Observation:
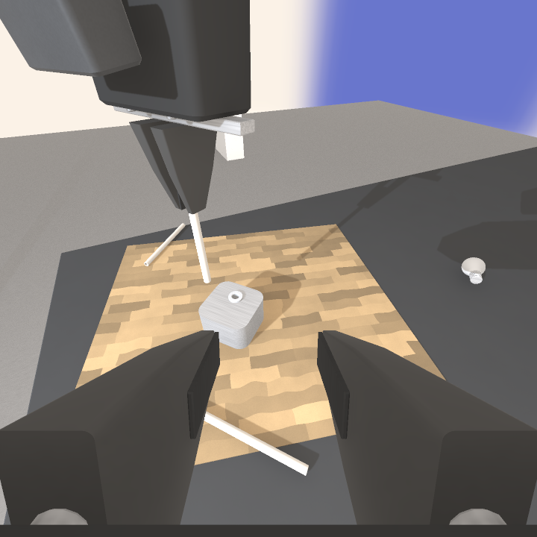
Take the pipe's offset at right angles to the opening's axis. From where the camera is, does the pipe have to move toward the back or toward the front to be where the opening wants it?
back
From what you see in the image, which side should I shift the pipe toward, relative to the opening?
The right
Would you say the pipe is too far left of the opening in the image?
Yes
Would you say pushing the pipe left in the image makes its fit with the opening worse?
Yes
